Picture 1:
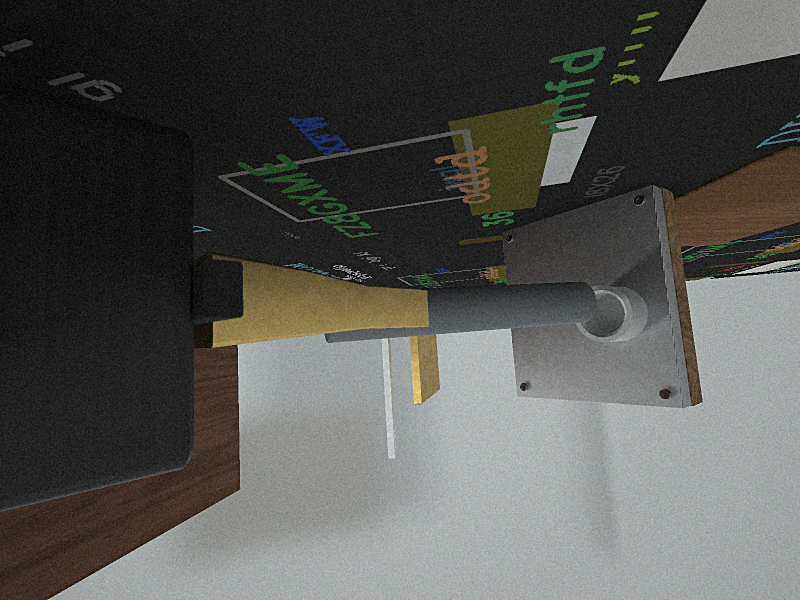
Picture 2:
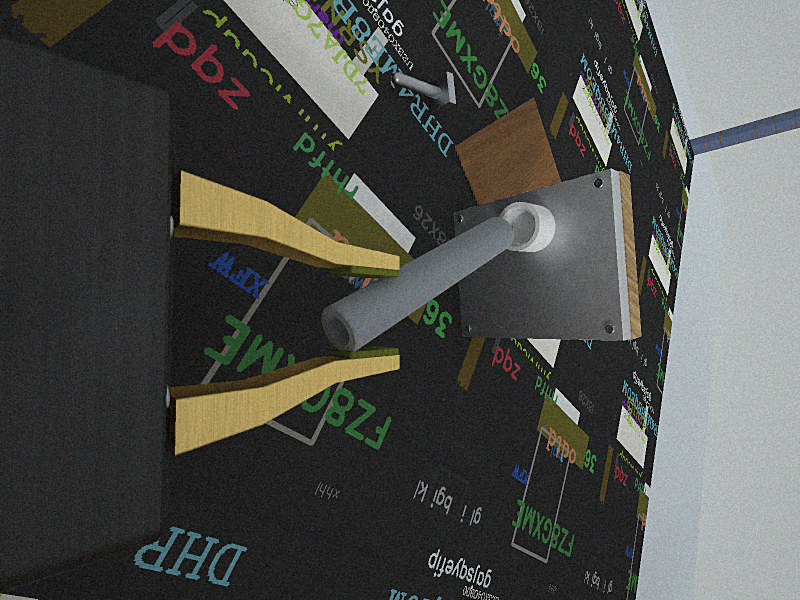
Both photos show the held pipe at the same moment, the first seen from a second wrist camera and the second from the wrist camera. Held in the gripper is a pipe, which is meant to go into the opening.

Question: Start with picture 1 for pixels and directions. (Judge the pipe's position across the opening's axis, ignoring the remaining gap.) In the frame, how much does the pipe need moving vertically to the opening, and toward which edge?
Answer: 4.7 mm, toward the bottom edge

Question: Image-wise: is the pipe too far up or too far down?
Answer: Too far up

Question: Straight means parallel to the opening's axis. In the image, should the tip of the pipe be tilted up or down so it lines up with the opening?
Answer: down

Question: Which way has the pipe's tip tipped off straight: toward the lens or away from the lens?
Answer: Toward the lens, by 21°.

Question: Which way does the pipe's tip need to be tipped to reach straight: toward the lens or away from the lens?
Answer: Away from the lens, by 21°.

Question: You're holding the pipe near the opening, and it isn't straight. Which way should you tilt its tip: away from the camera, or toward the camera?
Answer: away

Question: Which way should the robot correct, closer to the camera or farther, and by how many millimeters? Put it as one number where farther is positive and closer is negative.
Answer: -4.1 mm

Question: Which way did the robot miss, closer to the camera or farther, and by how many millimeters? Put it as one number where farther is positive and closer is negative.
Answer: +4.1 mm
